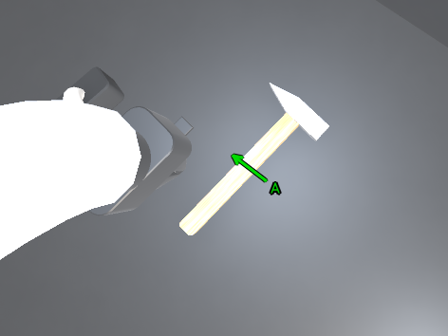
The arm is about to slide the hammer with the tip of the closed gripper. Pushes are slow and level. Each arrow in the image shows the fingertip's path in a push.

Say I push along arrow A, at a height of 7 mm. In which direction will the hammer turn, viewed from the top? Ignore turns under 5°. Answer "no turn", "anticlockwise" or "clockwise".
clockwise
